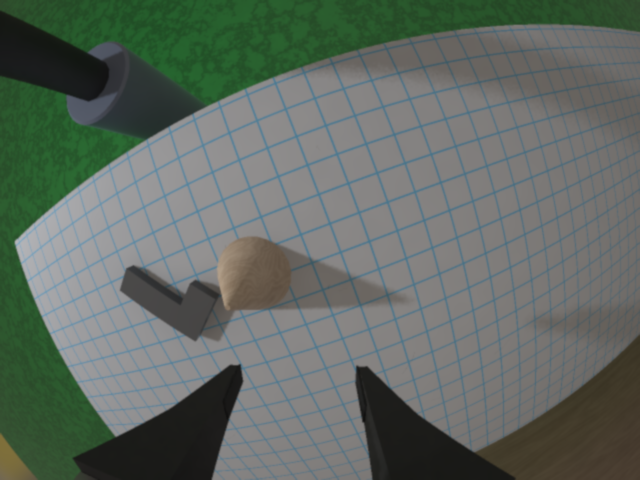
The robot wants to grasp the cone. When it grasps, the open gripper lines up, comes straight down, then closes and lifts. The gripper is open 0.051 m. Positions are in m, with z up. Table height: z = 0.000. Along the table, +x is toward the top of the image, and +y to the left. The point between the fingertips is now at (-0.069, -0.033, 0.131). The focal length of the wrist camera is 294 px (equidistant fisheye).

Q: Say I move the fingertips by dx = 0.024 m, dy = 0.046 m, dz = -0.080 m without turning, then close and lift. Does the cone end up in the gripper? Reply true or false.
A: false

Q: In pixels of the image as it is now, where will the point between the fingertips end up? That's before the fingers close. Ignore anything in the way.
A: (238, 273)

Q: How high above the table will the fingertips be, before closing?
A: 0.052 m

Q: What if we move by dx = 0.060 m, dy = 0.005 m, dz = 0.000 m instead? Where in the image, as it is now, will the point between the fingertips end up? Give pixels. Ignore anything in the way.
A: (280, 240)

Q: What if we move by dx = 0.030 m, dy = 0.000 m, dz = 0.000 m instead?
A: (296, 315)
